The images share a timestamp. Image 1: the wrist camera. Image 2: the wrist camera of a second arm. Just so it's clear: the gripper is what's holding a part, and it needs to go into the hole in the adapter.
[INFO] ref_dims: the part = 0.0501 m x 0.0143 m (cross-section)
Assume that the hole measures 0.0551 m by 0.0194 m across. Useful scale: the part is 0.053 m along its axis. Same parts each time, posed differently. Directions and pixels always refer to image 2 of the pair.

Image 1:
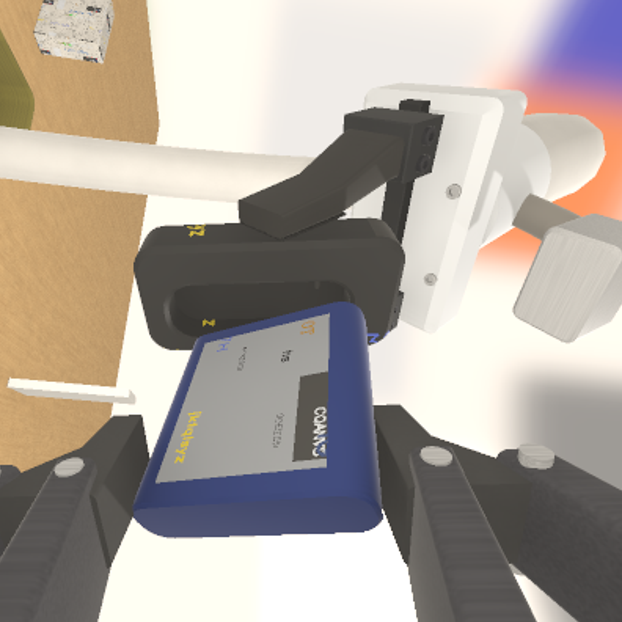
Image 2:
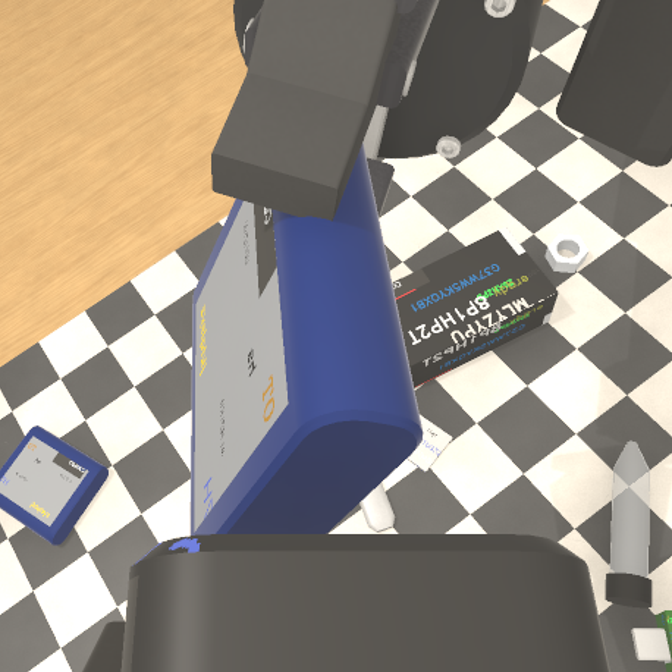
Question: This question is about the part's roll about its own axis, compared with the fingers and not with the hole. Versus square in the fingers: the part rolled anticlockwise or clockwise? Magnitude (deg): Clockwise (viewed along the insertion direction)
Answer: anticlockwise, 19°
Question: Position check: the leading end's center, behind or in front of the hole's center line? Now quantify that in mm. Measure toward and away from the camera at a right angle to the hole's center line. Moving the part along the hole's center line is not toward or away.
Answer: in front, 5 mm
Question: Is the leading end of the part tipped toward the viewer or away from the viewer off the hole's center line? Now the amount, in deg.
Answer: toward, 8°
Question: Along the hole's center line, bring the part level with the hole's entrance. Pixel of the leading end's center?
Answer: [291, 612]
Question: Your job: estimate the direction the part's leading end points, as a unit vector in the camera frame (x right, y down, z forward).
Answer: [0.05, 0.80, -0.60]

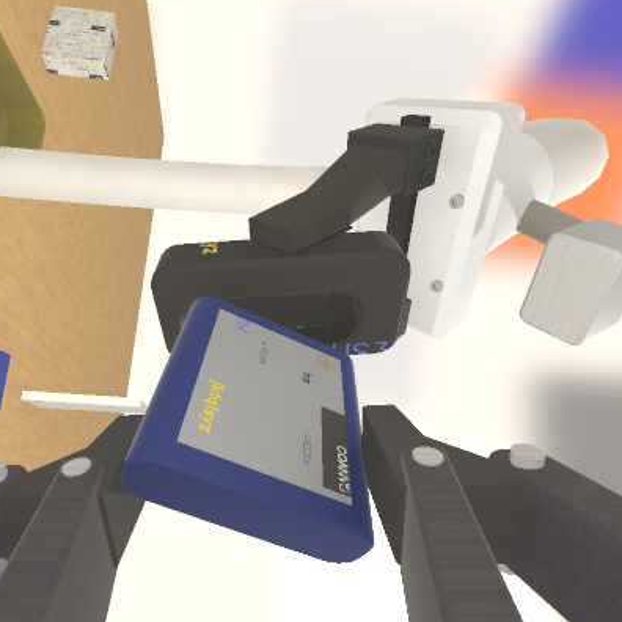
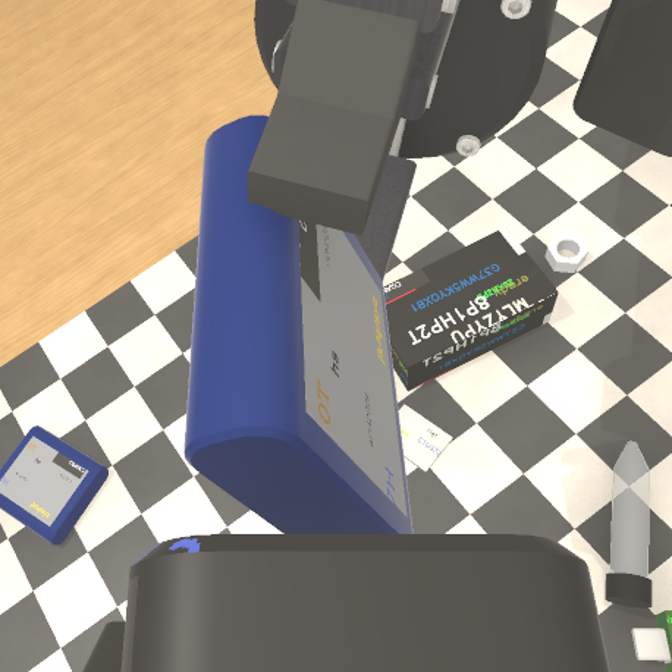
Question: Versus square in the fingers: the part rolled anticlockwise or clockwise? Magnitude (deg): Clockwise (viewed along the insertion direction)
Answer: clockwise, 28°
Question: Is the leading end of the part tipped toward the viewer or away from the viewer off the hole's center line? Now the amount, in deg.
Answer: toward, 6°
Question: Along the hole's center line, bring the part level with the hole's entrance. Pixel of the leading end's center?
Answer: [319, 618]
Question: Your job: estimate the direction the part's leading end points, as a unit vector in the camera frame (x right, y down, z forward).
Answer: [0.00, 0.82, -0.57]

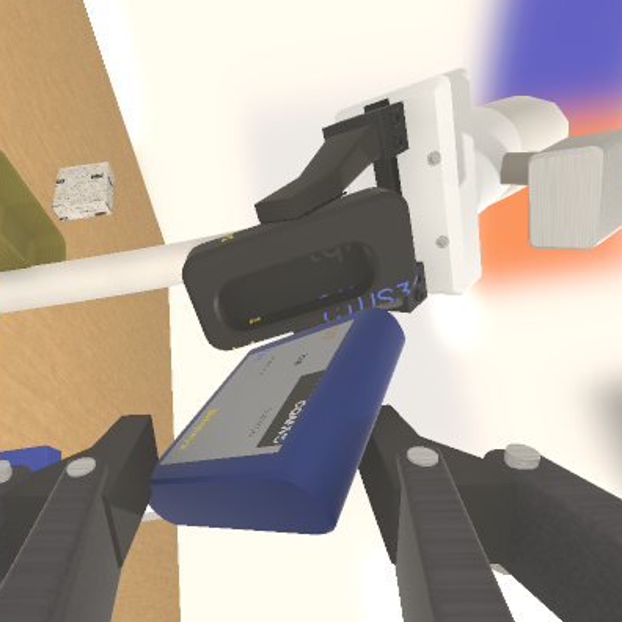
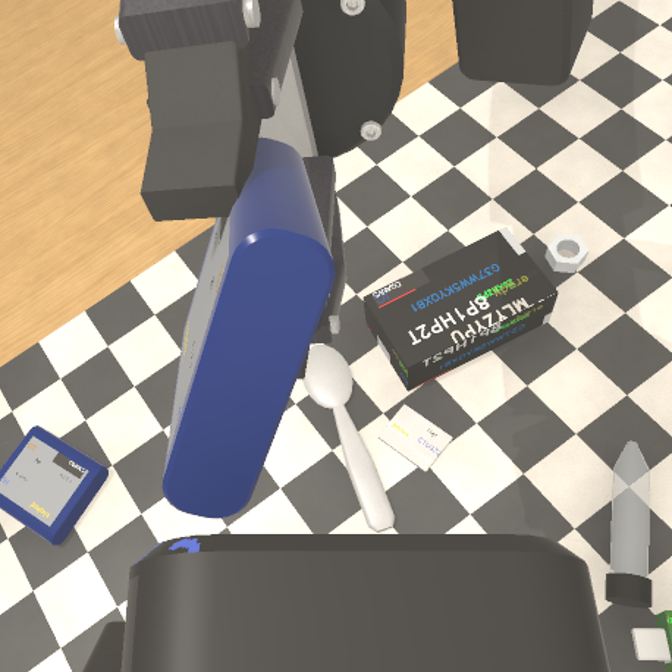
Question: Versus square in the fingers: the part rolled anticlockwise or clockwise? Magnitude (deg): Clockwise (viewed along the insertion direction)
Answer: anticlockwise, 33°
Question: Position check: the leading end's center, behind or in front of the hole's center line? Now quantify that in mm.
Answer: behind, 1 mm
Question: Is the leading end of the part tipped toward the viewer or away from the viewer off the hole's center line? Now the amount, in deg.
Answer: toward, 32°
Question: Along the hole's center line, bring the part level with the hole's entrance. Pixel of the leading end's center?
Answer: [238, 619]
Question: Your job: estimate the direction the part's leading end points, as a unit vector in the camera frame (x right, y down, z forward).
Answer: [0.03, 0.48, -0.88]

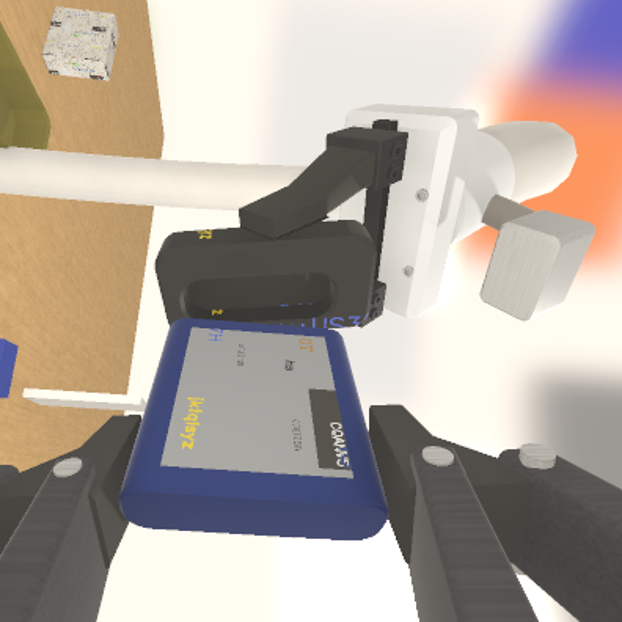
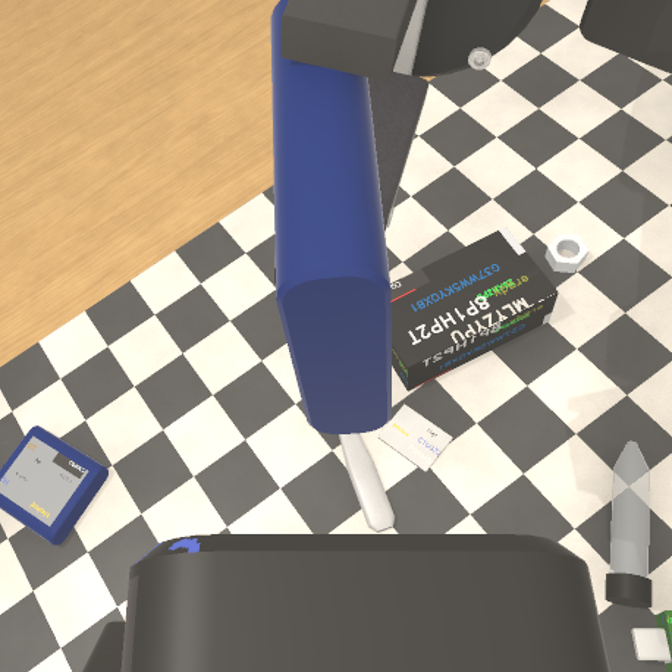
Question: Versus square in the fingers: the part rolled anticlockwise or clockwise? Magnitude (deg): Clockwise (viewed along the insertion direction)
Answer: clockwise, 9°
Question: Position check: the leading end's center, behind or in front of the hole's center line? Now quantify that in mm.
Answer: behind, 1 mm
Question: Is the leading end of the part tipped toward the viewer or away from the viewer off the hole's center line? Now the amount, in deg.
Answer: 0°
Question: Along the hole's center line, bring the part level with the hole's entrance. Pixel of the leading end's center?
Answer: [357, 618]
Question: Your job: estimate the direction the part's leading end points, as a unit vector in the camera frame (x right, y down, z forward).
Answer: [0.01, 0.88, -0.48]

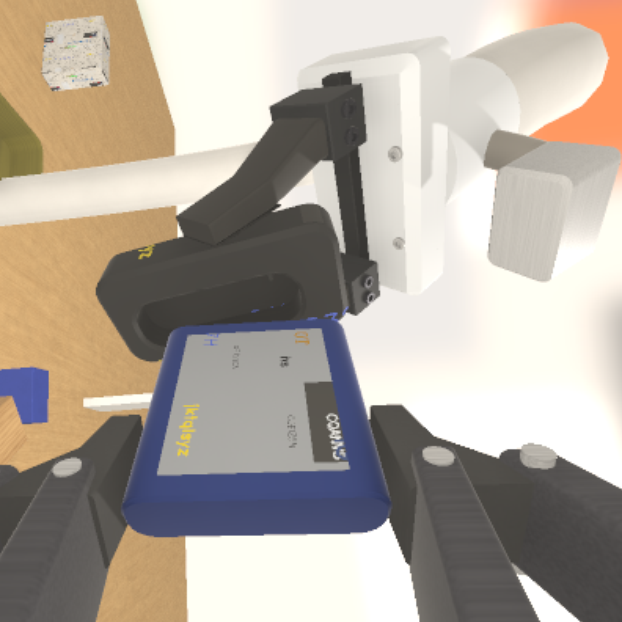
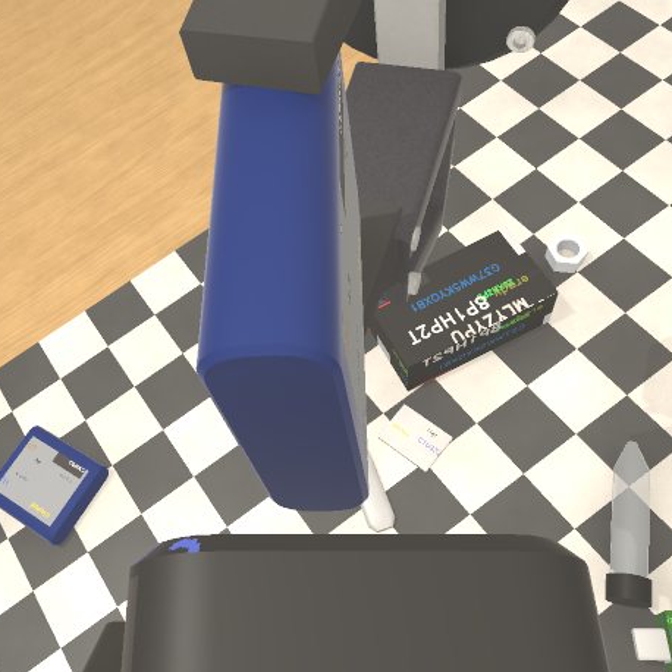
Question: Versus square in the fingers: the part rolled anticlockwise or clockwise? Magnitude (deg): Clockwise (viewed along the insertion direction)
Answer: 0°
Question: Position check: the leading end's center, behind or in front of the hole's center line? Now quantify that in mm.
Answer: in front, 13 mm
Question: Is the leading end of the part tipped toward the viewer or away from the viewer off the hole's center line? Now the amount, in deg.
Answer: 0°
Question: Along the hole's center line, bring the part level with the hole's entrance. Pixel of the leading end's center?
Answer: [301, 599]
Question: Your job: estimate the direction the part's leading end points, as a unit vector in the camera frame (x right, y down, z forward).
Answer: [-0.04, 0.88, -0.48]

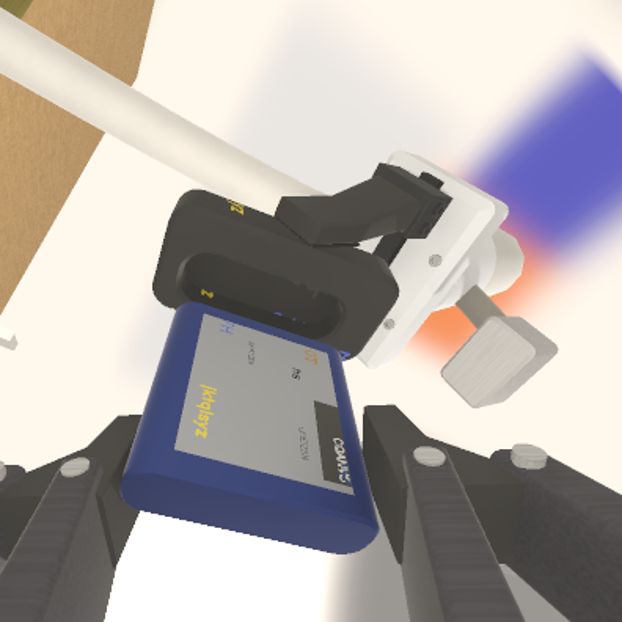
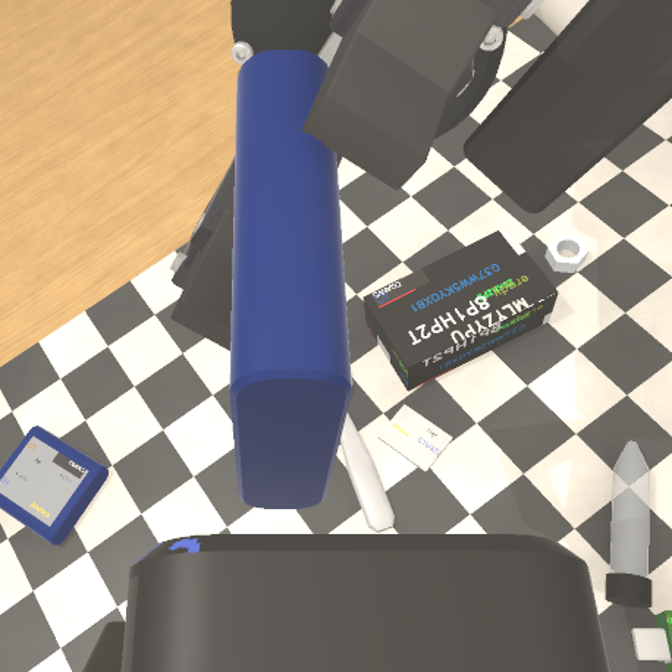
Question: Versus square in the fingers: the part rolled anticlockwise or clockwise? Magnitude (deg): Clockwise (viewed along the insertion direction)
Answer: clockwise, 25°
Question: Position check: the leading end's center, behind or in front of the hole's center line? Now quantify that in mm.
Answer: behind, 1 mm
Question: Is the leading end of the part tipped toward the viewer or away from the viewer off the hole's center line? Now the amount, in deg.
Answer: 0°
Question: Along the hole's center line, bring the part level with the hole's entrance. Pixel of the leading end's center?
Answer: [288, 619]
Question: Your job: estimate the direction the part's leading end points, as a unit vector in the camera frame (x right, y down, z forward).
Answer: [0.00, 0.88, -0.48]
